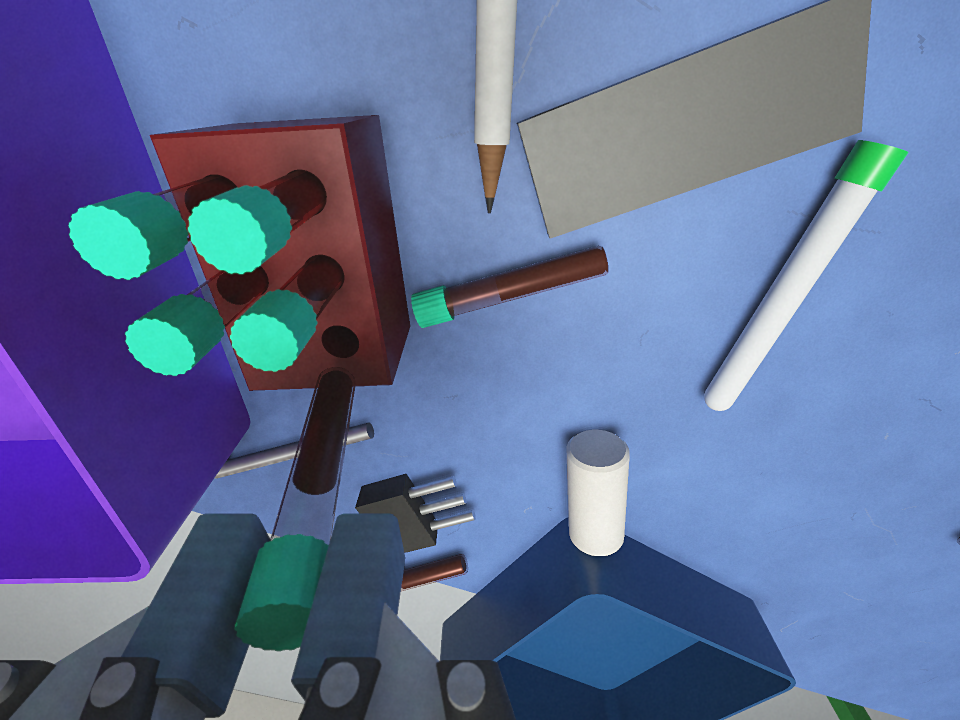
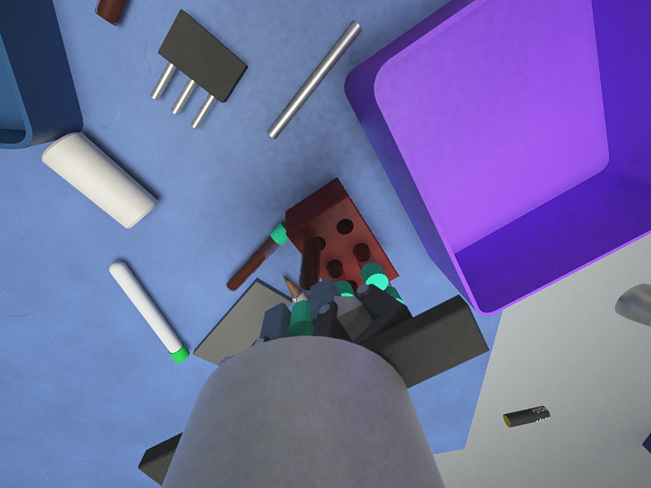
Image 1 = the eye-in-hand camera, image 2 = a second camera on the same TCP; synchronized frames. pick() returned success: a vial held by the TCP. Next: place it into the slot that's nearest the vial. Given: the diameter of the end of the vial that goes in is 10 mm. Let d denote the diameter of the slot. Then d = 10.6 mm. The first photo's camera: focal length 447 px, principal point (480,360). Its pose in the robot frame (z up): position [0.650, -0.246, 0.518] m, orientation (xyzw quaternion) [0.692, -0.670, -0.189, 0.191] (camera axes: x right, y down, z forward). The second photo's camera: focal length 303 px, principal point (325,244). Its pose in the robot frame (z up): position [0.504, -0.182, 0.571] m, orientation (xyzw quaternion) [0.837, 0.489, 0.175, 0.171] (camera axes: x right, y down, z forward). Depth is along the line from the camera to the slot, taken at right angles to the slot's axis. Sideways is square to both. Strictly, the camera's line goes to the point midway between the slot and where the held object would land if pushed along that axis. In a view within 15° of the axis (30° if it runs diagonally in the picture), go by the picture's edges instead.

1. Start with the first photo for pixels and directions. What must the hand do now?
Tilt the vial's rear end 7.4° left and 4.7° away from the camera, pivoting on its leading end. Move the vial 4 mm left and 6 mm towards the camera. Then push it straight in.
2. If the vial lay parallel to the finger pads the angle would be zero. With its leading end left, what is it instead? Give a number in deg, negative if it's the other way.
8.4
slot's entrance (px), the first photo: (340,342)
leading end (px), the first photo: (337,380)
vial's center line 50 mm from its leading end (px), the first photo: (302,535)
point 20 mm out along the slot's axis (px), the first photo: (318,381)
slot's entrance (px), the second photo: (317,244)
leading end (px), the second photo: (312,243)
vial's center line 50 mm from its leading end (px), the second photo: (307,303)
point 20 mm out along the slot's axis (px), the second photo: (321,260)
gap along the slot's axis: 9 mm
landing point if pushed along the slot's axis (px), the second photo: (310,236)
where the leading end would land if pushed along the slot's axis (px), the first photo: (346,362)
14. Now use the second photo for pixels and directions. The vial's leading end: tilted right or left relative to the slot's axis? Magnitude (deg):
right, 8.2°
